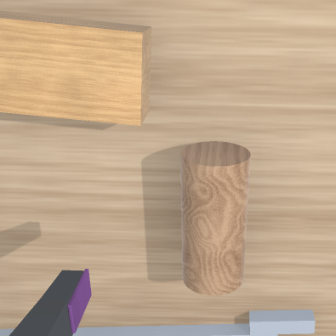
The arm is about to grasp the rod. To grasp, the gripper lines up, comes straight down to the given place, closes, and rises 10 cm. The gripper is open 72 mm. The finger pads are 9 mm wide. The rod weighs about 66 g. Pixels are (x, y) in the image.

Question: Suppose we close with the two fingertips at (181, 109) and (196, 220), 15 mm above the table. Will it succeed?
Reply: No
